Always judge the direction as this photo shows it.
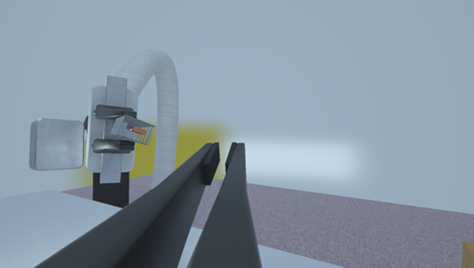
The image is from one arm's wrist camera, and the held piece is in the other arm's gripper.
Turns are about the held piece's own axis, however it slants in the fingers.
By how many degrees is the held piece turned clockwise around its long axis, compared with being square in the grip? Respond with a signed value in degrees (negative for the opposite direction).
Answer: 18
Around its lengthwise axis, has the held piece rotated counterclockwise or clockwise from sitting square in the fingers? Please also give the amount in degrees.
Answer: clockwise, 18°
